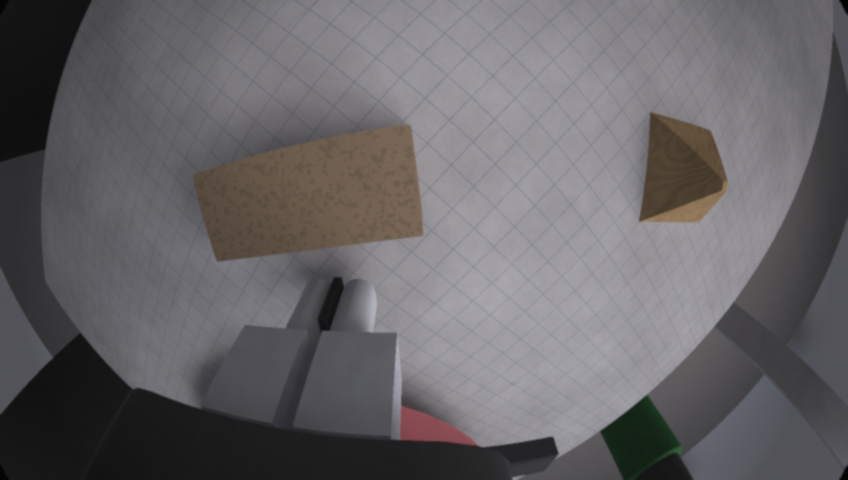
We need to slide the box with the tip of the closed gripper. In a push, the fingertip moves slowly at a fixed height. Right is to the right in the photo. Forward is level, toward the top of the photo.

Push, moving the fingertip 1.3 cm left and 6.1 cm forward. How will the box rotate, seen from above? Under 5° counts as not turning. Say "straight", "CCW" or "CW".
CW
